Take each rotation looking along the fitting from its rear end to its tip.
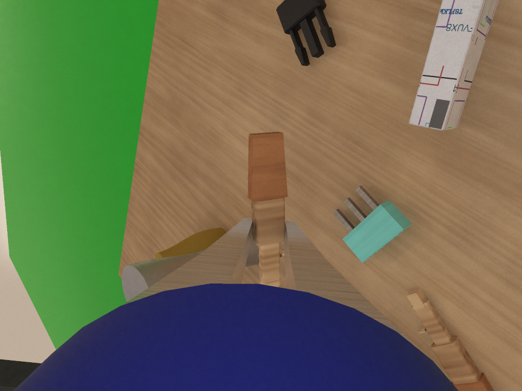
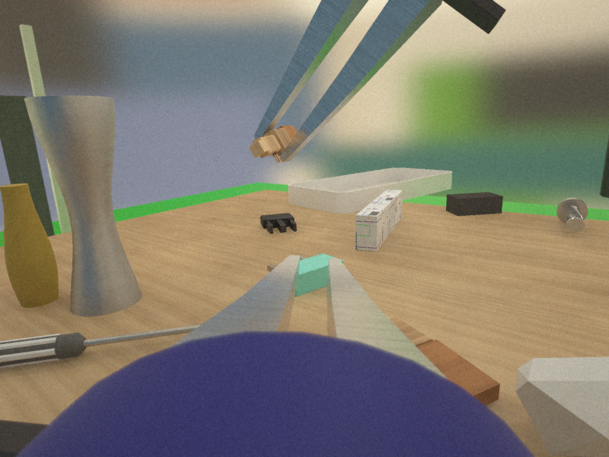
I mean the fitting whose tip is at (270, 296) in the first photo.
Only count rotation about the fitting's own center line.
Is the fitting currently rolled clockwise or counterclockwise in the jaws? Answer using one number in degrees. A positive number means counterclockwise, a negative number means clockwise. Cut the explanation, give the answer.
24
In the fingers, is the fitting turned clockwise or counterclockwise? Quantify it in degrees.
counterclockwise, 24°
